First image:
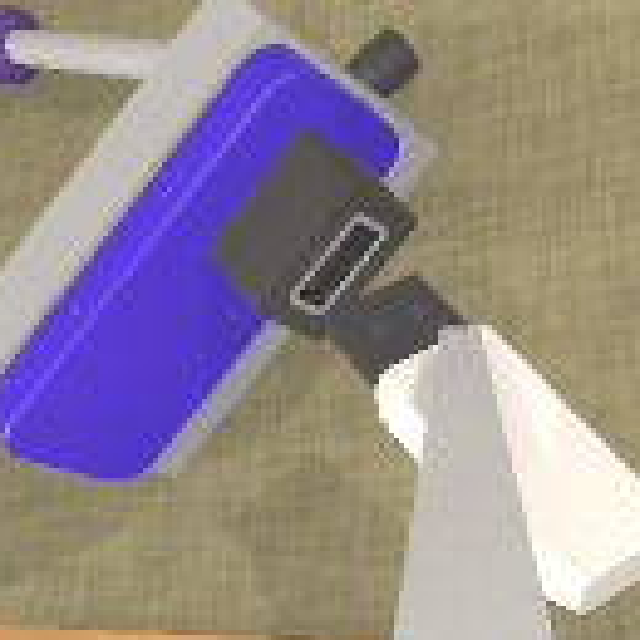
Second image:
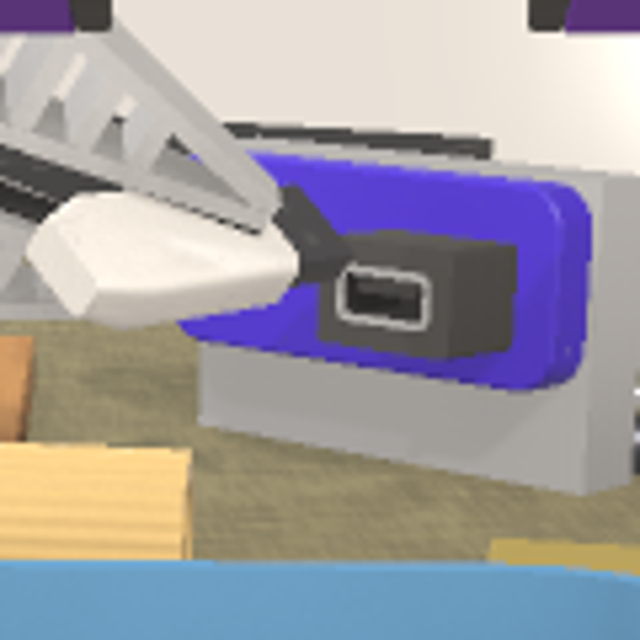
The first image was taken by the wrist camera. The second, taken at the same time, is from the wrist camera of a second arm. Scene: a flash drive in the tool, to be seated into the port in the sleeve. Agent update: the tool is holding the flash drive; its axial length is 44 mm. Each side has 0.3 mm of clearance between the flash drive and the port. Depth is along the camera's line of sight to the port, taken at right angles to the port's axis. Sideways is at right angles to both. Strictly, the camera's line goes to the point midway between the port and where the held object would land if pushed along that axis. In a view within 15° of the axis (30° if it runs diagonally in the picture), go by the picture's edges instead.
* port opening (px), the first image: [338, 265]
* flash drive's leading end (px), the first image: [373, 304]
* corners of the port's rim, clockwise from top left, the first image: [357, 220], [381, 234], [320, 308], [295, 296]
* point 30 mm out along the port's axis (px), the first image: [471, 413]
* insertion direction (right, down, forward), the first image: [-0.57, -0.61, 0.55]
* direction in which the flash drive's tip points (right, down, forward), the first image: [-0.58, -0.62, 0.53]
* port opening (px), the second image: [382, 297]
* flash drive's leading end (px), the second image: [318, 231]
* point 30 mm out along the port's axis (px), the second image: [227, 317]
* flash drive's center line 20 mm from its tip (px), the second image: [208, 247]
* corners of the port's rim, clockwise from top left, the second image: [344, 272], [423, 282], [421, 323], [342, 312]
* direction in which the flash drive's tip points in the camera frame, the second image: [0.62, -0.23, 0.75]
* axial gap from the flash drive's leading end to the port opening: 16.3 mm
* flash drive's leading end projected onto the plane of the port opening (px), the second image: [399, 224]
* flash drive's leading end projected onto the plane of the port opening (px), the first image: [302, 226]

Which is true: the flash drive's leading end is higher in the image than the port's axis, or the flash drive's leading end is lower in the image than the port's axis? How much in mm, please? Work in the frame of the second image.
8.8 mm higher

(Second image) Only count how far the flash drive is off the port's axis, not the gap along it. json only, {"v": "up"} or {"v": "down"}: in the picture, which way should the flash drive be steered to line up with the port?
{"v": "down"}

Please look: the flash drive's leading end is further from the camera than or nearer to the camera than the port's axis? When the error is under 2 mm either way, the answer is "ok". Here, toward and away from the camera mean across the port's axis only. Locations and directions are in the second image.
nearer

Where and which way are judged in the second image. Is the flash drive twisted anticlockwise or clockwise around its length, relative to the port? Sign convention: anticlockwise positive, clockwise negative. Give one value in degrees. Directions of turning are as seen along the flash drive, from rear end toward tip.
-40

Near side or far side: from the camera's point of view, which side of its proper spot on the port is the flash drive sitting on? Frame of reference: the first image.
Near side

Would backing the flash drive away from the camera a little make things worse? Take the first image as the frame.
No

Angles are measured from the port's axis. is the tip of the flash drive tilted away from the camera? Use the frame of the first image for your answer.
no

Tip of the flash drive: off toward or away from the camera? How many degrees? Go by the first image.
Toward, 2°
